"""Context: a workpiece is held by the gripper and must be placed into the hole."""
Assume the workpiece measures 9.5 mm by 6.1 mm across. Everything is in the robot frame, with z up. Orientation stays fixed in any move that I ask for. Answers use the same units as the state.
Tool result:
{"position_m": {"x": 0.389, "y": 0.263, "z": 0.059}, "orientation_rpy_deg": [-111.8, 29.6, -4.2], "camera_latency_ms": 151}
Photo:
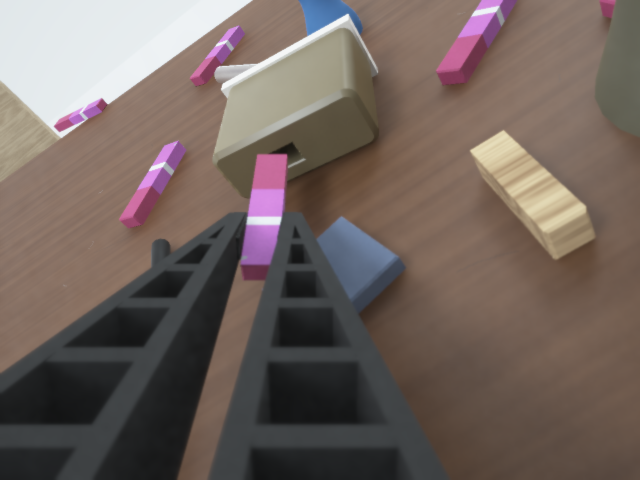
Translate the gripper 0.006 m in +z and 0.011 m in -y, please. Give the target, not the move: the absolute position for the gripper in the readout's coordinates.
{"x": 0.389, "y": 0.252, "z": 0.065}
